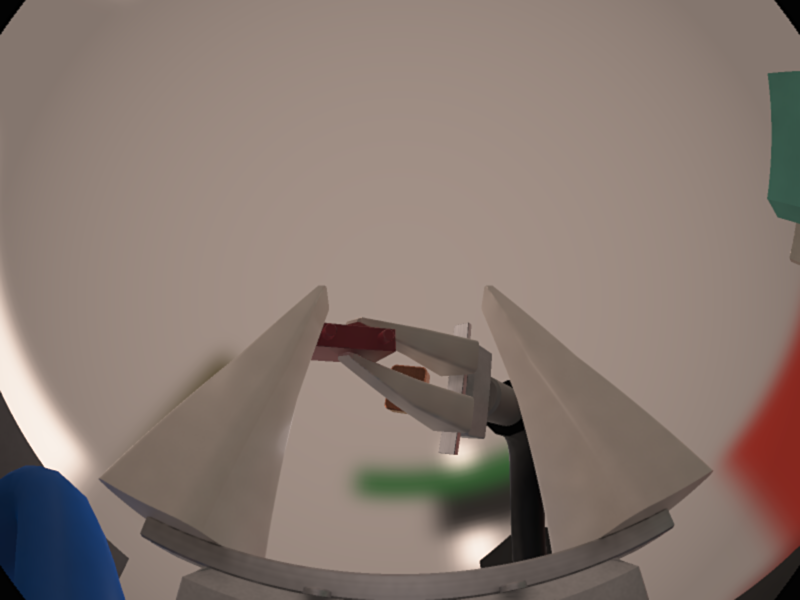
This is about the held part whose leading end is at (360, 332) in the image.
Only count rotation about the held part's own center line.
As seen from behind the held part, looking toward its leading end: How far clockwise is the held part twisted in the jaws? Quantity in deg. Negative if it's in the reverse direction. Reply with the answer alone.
+13
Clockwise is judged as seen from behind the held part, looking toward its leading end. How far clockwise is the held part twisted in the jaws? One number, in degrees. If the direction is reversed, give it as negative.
+13
